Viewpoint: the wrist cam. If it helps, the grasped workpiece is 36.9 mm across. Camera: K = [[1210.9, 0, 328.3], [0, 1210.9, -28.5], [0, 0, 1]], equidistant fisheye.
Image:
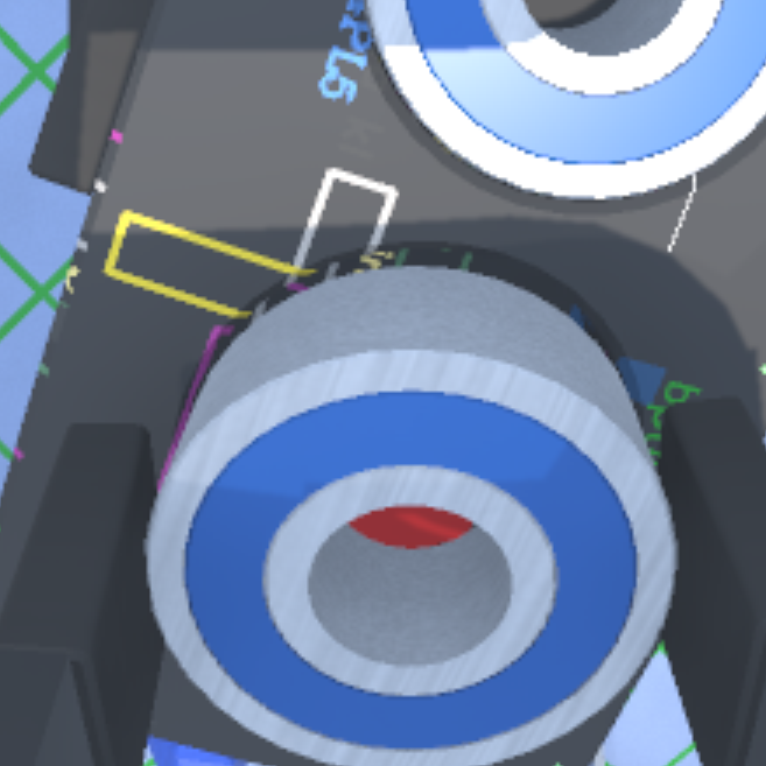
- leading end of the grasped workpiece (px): x=413, y=477
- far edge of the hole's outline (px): x=448, y=638
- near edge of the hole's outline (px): x=369, y=257
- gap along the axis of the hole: 2 mm
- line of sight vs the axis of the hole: 29°
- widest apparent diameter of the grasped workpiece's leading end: 453 px
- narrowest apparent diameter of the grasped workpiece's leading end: 385 px
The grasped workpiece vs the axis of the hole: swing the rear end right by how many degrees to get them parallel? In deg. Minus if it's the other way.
6
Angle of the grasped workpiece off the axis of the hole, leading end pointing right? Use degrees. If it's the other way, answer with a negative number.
6
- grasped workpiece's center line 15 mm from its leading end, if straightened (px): x=433, y=577
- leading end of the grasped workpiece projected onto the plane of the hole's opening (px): x=410, y=465
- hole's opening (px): x=412, y=464
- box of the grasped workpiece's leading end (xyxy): [187, 266, 640, 653]
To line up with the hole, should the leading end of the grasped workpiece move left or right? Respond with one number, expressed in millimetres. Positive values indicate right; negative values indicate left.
0
